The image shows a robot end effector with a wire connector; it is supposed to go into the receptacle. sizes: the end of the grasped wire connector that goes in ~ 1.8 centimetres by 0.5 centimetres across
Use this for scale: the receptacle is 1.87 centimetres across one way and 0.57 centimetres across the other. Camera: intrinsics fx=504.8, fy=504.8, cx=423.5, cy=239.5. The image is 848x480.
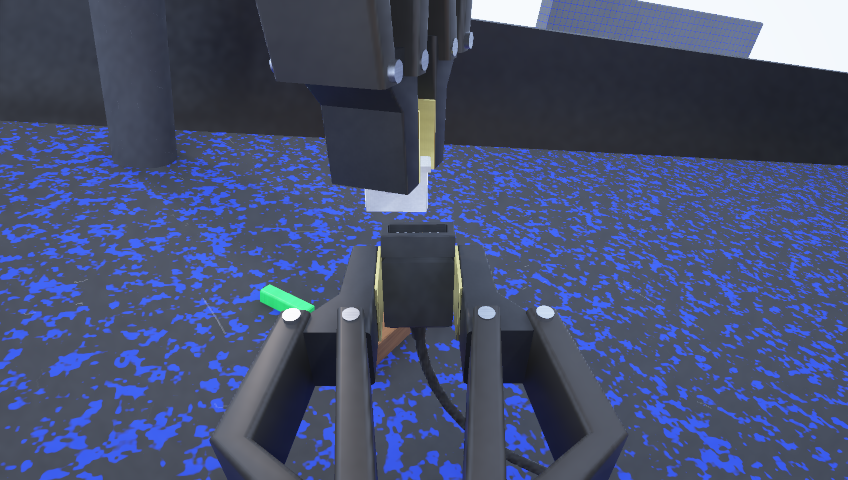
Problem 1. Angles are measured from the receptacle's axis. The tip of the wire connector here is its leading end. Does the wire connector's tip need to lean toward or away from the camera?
It needs to lean toward the camera.
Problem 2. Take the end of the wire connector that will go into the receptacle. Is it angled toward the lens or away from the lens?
Away from the lens
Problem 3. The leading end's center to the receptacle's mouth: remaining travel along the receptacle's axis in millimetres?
8 mm
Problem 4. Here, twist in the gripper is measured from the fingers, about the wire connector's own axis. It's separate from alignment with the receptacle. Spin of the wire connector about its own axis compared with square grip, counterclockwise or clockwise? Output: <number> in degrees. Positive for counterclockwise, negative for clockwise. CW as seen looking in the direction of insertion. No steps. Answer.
21.8
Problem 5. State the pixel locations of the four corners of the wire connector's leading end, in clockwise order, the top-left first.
(367, 202), (426, 202), (427, 212), (365, 212)
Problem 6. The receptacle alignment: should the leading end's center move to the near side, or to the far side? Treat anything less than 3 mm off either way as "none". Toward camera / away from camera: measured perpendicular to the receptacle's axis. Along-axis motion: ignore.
none
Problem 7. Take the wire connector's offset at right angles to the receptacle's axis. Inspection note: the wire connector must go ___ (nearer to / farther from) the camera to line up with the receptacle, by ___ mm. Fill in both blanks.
Farther from, 2 mm
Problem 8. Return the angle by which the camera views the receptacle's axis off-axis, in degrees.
63.0°
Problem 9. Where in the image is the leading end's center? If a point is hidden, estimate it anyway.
(396, 207)
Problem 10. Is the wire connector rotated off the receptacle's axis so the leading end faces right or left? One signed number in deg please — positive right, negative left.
-0.3
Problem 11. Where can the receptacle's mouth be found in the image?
(417, 228)
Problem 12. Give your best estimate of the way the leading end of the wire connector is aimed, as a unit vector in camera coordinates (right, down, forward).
[-0.01, 0.75, 0.66]
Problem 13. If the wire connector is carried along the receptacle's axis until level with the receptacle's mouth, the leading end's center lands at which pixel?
(397, 231)
